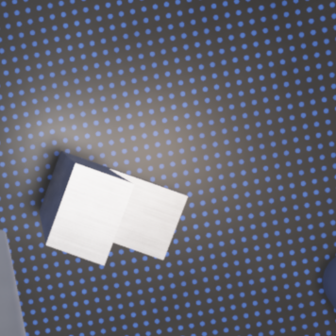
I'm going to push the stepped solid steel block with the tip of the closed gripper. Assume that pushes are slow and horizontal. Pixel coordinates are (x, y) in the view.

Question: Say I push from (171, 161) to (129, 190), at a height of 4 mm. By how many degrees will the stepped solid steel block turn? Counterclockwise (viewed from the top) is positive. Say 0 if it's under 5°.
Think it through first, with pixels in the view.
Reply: In the view, it goes mostly left.
The center of mass is at (92, 203). Projected to the push's height, it's at (86, 195).
The push's line passes below the center of mass.
Pushing left, below the center of mass, turns it clockwise.
Answer: -28
